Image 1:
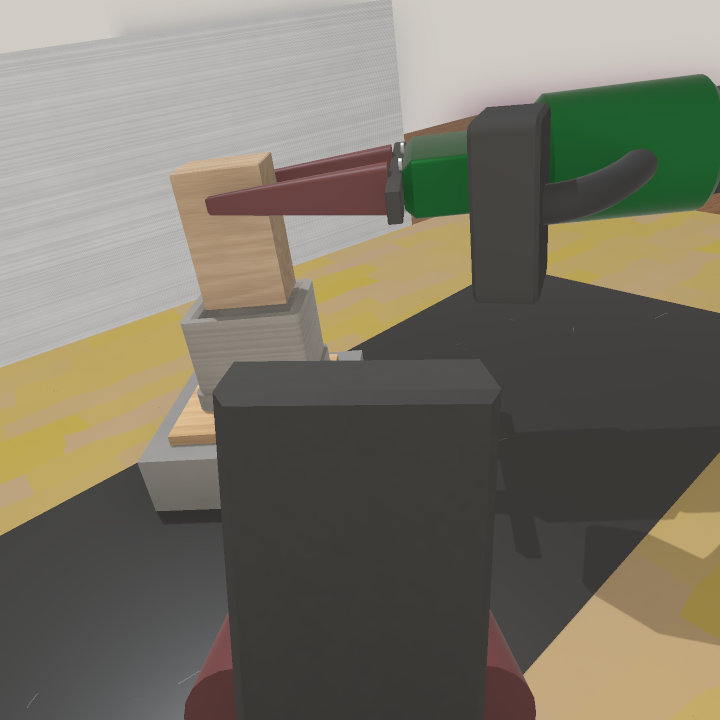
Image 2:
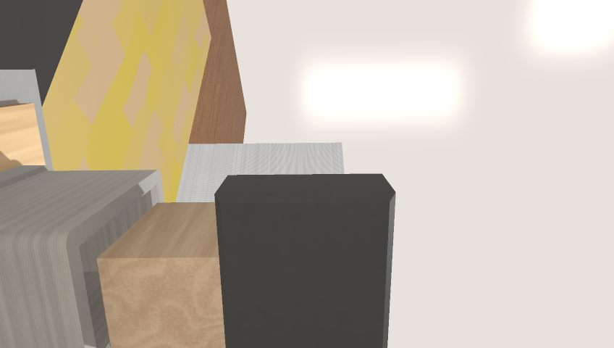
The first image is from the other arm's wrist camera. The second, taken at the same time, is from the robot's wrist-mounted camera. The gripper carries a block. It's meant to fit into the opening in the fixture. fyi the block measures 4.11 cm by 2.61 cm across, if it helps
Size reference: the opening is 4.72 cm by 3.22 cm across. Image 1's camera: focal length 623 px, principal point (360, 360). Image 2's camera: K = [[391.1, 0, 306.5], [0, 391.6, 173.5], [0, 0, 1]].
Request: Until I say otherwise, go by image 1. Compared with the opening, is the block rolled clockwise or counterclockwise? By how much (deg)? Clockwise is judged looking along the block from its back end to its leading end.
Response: 0 deg
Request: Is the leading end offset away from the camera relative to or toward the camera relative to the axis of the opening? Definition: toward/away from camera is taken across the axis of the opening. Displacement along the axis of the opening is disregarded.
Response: Toward
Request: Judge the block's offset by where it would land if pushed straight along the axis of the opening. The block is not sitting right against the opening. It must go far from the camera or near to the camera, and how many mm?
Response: Far from the camera, by 0.7 mm.
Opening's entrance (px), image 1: (248, 300)
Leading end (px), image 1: (252, 297)
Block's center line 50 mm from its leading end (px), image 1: (229, 199)
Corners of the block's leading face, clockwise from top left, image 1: (221, 290), (294, 284), (285, 304), (207, 310)
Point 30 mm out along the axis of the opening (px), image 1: (235, 243)
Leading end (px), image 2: (135, 265)
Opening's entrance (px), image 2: (133, 262)
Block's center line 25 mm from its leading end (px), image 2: (218, 264)
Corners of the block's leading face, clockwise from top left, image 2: (95, 259), (155, 204), (163, 269), (109, 345)
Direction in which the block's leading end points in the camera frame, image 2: [-1.00, 0.01, 0.00]
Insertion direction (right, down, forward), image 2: [-1.00, 0.01, -0.01]
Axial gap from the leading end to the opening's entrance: 1.5 mm
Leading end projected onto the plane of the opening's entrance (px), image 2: (130, 265)
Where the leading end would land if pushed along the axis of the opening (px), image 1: (252, 299)
